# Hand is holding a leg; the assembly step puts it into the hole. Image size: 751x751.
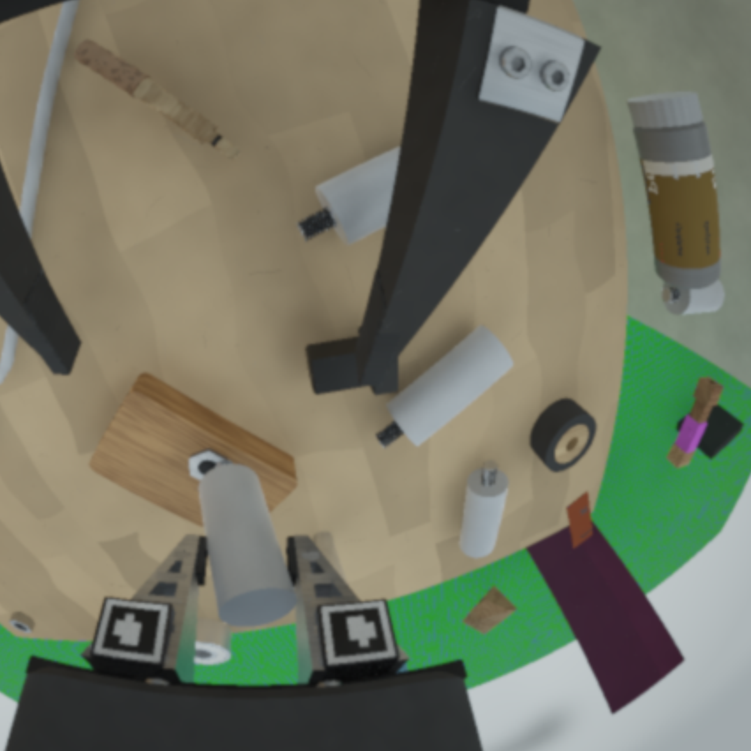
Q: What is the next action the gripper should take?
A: Swing the leg's rear end 11.5° to the left, pivoting on its leading end. Move the leg 6.2 mm to the left and 5.2 mm away from the viewer. Then push it straight in.

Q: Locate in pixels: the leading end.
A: (224, 467)

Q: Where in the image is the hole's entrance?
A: (208, 468)

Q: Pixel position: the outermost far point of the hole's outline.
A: (207, 476)

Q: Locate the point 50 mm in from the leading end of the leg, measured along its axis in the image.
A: (249, 572)

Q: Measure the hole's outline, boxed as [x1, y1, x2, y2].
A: [197, 459, 219, 476]

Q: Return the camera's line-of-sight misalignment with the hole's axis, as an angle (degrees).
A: 40.1°

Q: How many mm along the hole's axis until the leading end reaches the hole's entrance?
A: 4.2 mm

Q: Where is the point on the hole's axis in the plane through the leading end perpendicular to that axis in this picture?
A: (207, 475)

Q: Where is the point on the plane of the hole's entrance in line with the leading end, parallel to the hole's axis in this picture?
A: (225, 460)

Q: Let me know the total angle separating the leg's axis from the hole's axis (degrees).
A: 11.5°
